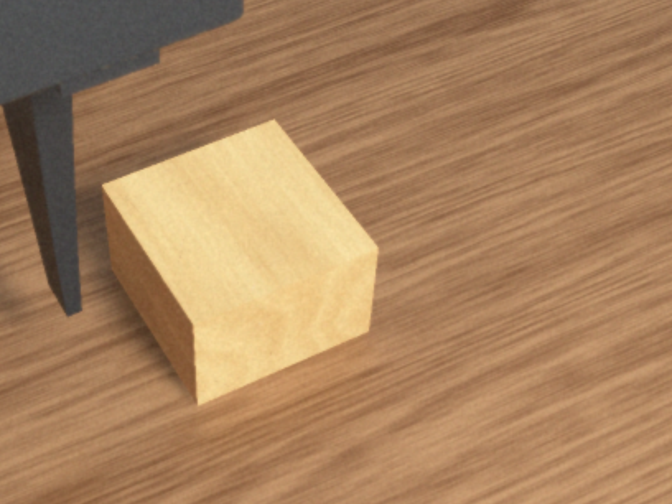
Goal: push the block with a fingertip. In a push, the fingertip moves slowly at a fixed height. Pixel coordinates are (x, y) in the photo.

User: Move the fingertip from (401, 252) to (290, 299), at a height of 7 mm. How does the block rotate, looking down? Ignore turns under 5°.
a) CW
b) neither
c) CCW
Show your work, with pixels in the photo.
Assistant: In the photo, it goes mostly left.
The center of mass is at (236, 259). Projected to the push's height, it's at (237, 283).
The push's line passes below the center of mass.
Pushing left, below the center of mass, turns it clockwise.
Answer: a
